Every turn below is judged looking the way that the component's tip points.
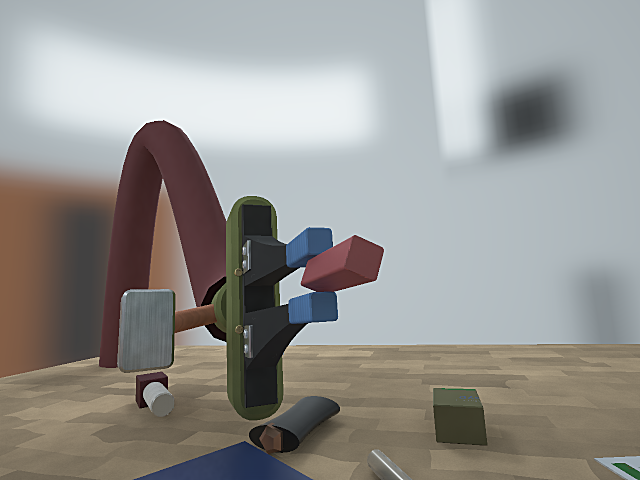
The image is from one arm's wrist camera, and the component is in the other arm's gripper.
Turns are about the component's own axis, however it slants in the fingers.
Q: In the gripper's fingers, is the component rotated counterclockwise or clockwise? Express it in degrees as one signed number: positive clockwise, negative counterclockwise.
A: -22
